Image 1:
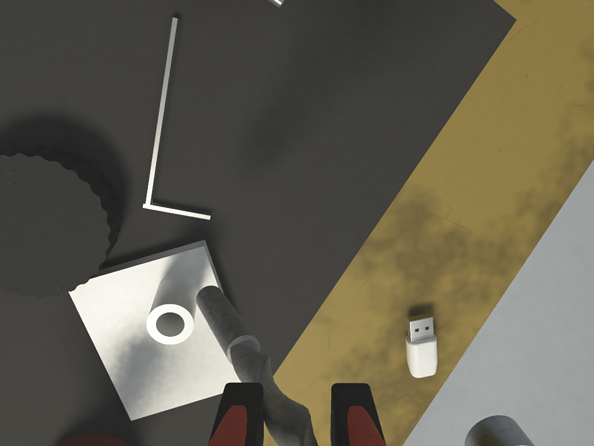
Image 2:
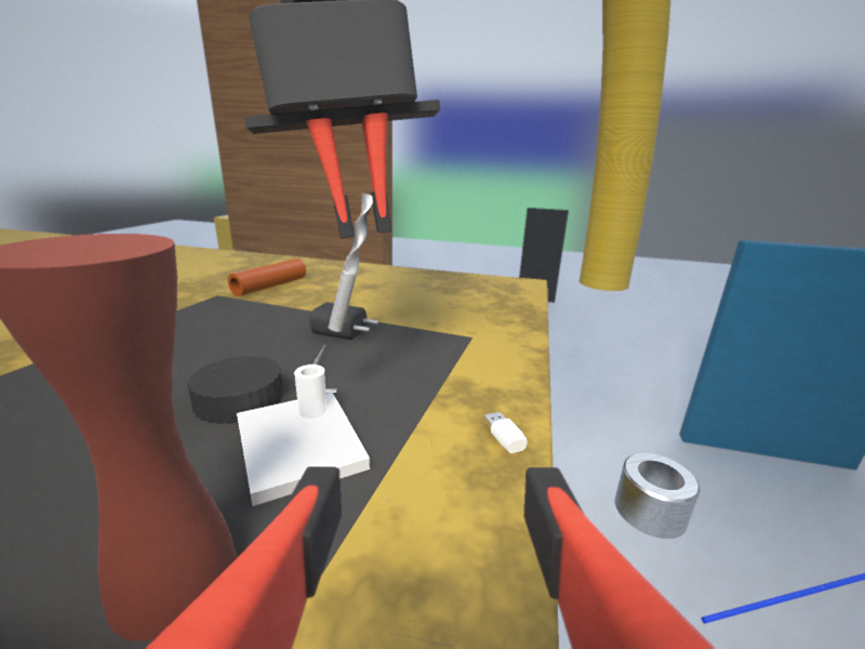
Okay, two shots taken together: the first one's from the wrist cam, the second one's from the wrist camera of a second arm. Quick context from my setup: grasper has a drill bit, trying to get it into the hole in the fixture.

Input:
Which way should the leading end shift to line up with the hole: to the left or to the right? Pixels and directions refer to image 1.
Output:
Left
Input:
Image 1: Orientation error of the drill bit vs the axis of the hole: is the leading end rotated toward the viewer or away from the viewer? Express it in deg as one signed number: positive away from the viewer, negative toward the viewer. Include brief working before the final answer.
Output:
Leading end at [209, 297]
50 mm back along its center line: [256, 371]
If it were straight, that would be at [199, 394]
The difference has a component of 23.5 px toward the viewer
At about 3.49 px/mm, that's 23.5 / 3.49 = 6.7 mm
Its back end leans asin(6.7 / 50) = 8° that way, so its leading end points away from the viewer
So: 8
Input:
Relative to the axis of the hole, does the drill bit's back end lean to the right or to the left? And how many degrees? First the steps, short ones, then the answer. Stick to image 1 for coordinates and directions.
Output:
Leading end at [209, 297]
50 mm back along its center line: [256, 371]
If it were straight, that would be at [199, 394]
The difference has a component of 52.7 px to the right
At about 4.09 px/mm, that's 52.7 / 4.09 = 12.9 mm
Its back end leans asin(12.9 / 50) = 15° that way, so its leading end points to the left
So: 15 degrees right
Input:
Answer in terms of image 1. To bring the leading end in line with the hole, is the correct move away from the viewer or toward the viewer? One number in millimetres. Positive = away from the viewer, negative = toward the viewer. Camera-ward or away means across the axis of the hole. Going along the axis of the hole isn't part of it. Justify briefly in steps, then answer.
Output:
Image 1: leading end at [209, 297], hole at [170, 324]
Image 2: leading end at [334, 330], hole at [309, 371]
Let g be the gap along the axis, d the offset away from image 1's camera, and s the offset to the right in image 1
s ≈ 11.9 mm
In image 1 it looks -11.1 mm out along the axis: 0.52 g + 0.85 d - 0.05 s = -11.1
In image 2 it looks 25.4 mm out along the axis: 0.88 g - 0.45 d - 0.14 s = 25.4
Solving: g = 18.6 mm, d = -23.7 mm
So: 23.7
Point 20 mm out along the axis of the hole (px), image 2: [307, 342]
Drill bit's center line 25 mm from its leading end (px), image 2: [344, 294]
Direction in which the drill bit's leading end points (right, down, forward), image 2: [-0.29, 0.93, 0.23]
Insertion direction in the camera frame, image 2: [-0.03, 0.93, 0.38]
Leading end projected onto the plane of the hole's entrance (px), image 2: [336, 355]
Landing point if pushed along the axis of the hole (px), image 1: [211, 274]
